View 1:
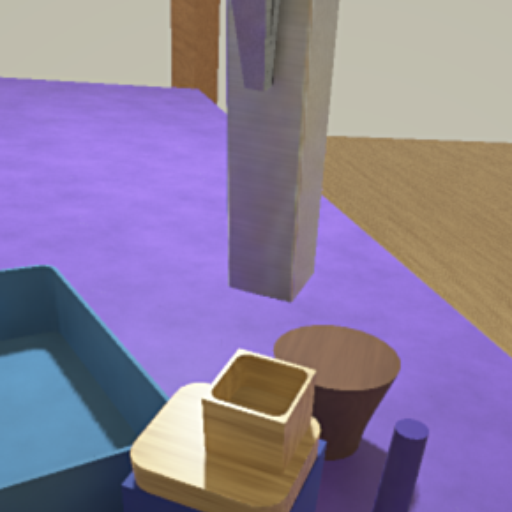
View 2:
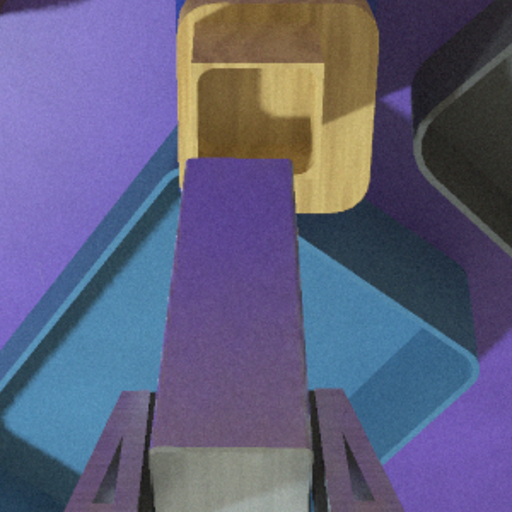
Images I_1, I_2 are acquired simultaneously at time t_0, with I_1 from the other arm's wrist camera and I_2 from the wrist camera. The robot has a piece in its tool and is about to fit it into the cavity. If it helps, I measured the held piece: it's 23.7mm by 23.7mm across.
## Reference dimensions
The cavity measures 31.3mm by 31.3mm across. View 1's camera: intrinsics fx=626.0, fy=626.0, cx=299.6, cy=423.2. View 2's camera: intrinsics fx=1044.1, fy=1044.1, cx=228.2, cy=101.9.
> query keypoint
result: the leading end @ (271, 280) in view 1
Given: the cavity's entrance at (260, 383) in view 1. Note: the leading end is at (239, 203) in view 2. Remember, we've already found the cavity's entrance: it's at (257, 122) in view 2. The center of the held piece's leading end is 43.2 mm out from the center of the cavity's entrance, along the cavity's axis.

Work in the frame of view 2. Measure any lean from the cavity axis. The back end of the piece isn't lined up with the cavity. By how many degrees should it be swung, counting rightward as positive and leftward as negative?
+2°
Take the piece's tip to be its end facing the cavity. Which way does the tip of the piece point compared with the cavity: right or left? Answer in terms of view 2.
Right
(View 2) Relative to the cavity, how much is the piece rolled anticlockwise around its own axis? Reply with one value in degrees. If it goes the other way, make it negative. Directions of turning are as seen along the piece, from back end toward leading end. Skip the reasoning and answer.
1
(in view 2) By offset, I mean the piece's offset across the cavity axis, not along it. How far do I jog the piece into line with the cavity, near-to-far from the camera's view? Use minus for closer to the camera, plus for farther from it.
+1 mm
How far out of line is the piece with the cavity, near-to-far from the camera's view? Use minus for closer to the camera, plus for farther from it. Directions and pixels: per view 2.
-1 mm
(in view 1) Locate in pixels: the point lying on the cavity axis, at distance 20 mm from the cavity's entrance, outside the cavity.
(261, 341)
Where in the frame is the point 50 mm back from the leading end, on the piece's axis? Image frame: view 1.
(278, 128)
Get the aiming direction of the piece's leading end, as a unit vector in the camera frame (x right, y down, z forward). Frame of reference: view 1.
[-0.07, 0.74, 0.67]
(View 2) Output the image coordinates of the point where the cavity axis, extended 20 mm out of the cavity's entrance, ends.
(259, 159)
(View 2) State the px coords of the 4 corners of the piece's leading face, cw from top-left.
(187, 159), (290, 159), (289, 246), (190, 246)
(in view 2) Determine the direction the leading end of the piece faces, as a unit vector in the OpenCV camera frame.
[0.02, -0.43, 0.90]
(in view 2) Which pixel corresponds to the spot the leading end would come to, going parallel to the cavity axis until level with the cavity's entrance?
(237, 118)
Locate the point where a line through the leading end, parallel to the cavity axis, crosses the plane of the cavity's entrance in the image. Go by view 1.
(268, 376)
